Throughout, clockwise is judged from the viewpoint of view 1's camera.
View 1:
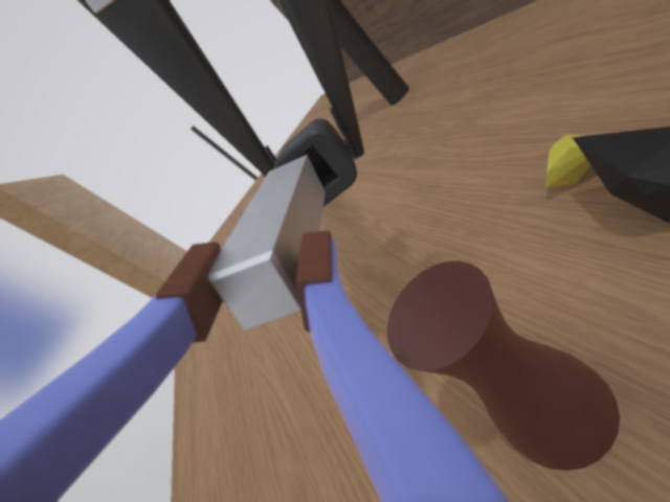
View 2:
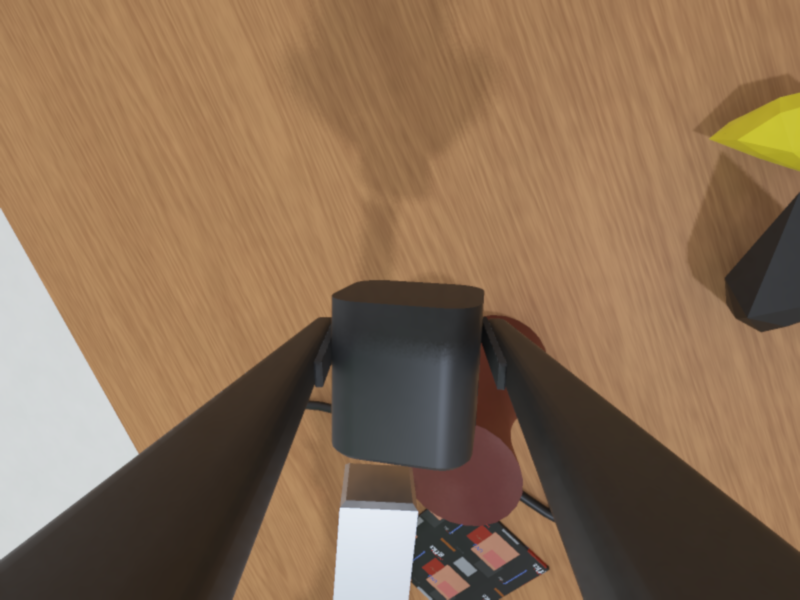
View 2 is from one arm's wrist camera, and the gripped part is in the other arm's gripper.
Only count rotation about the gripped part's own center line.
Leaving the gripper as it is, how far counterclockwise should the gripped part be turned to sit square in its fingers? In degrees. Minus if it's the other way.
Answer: -18.4

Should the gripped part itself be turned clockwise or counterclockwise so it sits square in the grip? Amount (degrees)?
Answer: Clockwise, 18.4°
